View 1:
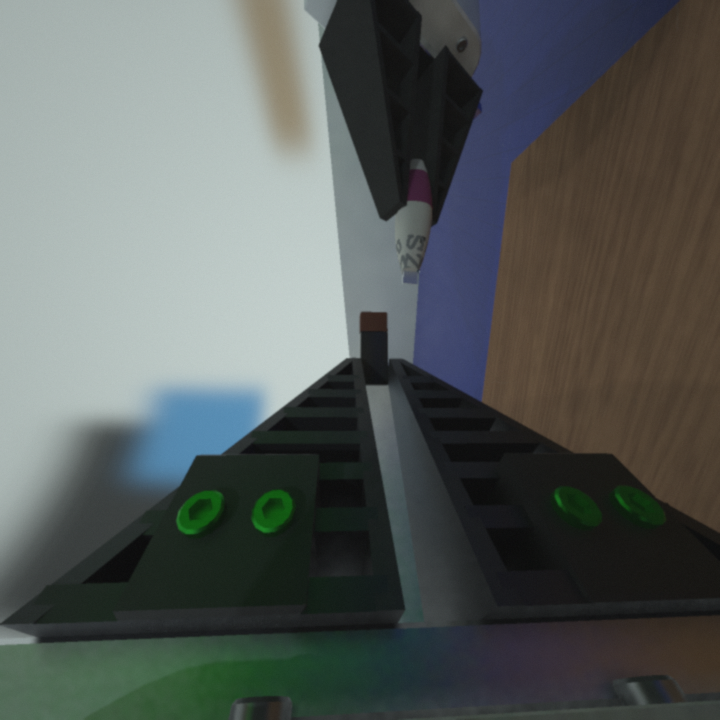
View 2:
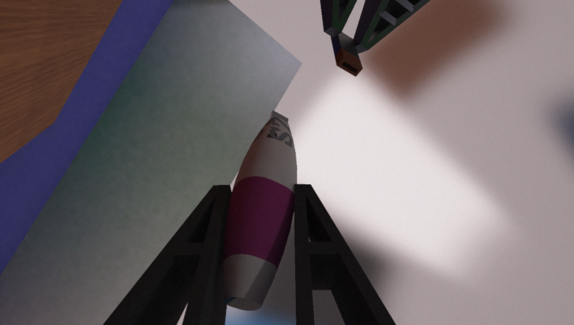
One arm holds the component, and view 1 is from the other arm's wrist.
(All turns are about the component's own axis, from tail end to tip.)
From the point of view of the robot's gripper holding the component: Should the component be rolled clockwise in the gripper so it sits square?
no

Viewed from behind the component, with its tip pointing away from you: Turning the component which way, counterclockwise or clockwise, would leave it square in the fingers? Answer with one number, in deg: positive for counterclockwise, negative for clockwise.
32

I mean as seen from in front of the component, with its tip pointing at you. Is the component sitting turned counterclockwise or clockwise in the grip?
counterclockwise

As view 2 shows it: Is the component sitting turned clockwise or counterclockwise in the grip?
clockwise
